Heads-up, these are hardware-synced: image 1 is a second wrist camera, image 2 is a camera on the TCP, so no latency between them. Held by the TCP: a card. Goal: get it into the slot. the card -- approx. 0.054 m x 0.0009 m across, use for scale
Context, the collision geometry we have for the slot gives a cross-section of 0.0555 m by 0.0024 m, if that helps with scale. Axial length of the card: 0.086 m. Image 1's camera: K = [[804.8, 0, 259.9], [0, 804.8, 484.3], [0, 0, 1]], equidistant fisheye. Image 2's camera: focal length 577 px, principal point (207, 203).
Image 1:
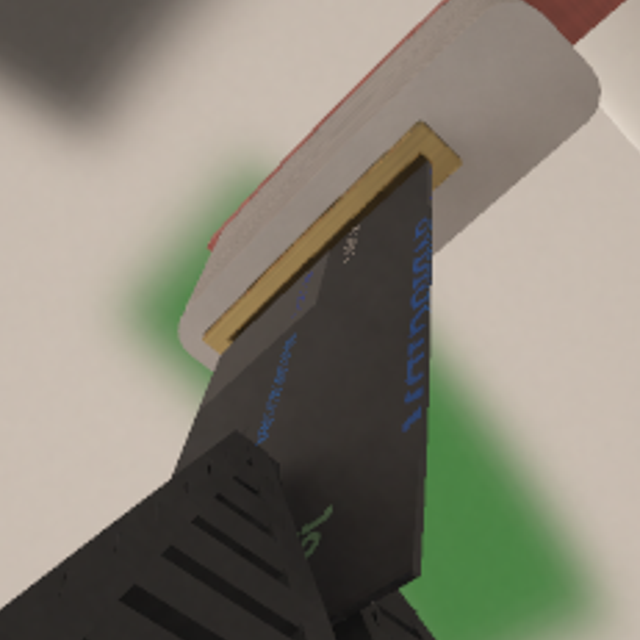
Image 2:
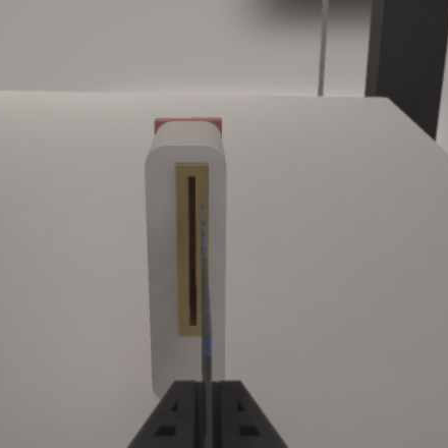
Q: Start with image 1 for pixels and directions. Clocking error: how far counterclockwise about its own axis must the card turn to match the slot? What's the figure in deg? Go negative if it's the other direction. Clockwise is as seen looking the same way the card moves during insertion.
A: 0
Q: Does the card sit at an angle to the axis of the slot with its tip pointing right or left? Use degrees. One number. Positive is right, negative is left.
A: 2
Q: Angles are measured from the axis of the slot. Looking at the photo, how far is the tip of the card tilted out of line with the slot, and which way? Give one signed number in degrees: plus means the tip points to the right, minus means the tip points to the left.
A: 2°
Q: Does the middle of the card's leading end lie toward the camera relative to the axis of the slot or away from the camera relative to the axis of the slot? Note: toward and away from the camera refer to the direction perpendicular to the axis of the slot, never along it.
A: Toward
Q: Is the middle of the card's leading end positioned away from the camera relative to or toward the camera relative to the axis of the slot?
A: Toward
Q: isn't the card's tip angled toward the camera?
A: yes
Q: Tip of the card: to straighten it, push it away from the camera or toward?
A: Away
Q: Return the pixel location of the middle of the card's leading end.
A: (317, 265)
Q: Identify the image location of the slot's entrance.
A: (323, 255)
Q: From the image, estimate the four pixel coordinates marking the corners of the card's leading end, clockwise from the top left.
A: (225, 349), (421, 166), (425, 169), (229, 352)
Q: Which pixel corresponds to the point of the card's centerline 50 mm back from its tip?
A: (266, 448)
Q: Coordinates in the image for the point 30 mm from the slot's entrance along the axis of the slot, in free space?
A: (309, 331)
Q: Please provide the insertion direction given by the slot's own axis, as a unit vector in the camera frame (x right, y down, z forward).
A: [0.14, -0.64, 0.75]
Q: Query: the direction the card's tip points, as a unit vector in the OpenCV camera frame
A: [0.18, -0.67, 0.72]
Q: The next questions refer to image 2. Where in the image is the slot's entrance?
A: (192, 254)
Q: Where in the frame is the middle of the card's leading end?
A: (202, 285)
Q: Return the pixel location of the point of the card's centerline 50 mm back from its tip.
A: (205, 367)
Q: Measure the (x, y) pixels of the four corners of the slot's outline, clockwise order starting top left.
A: (188, 176), (195, 176), (196, 326), (189, 326)
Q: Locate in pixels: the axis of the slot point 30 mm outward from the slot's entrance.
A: (191, 294)
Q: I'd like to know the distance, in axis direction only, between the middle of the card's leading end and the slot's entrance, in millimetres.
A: 15.8 mm
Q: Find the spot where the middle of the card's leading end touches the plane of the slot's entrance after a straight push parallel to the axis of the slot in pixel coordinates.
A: (202, 265)
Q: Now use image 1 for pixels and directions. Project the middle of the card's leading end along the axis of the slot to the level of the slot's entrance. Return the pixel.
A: (323, 231)
